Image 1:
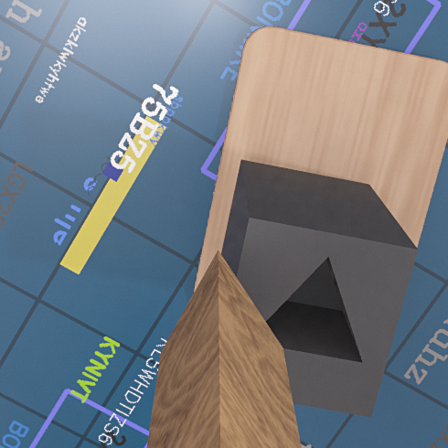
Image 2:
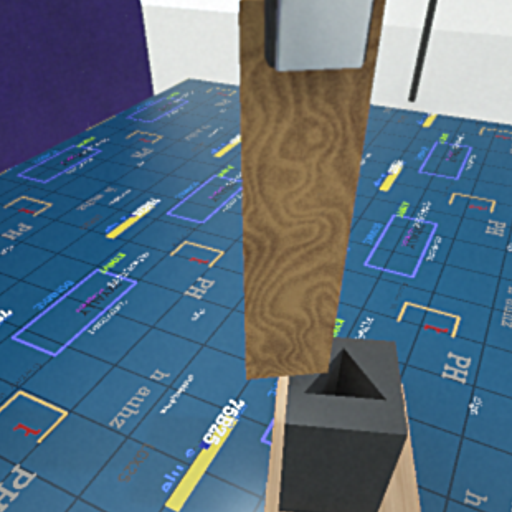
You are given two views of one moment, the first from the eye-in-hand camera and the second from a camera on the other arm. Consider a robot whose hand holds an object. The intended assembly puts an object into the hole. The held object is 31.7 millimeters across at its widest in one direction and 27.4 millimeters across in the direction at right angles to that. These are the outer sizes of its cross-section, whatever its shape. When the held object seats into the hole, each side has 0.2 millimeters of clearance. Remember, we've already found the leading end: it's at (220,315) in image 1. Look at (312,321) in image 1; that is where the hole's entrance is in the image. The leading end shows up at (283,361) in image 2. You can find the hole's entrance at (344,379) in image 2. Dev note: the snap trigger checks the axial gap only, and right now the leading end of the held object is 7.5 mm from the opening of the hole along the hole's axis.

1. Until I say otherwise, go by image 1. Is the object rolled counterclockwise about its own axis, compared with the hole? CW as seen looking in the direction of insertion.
yes
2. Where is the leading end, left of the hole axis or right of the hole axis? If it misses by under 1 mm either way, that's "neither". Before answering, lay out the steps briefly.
Leading end at (220,315), hole at (312,321)
Gap along the axis ≈ 7.5 mm
Pushed straight in, it lands at (220,304)
Its miss has a component of 88.5 px left
Scale that way ≈ 3.75 px/mm
Offset = 88.5 / 3.75 = 23.6 mm
So: left
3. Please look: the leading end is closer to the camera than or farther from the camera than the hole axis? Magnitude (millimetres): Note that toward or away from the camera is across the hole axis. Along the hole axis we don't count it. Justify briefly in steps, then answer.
Image 1: leading end at (220,315), hole at (312,321)
Image 2: leading end at (283,361), hole at (344,379)
Let g be the gap along the axis, d the offset away from image 1's camera, and s the offset to the right in image 1
s ≈ -23.6 mm
In image 1 it looks -7.4 mm out along the axis: 0.42 g + 0.9 d + 0.12 s = -7.4
In image 2 it looks 2.3 mm out along the axis: 0.69 g - 0.63 d + 0.36 s = 2.3
Solving: g = 7.7 mm, d = -8.7 mm
So: 8.7 mm closer
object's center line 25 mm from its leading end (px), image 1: (221,360)
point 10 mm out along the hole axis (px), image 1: (317,337)
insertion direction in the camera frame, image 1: [0.00, -0.27, 0.96]
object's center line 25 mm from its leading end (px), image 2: (285,312)
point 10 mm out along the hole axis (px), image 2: (347,361)
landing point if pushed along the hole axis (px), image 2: (282,374)
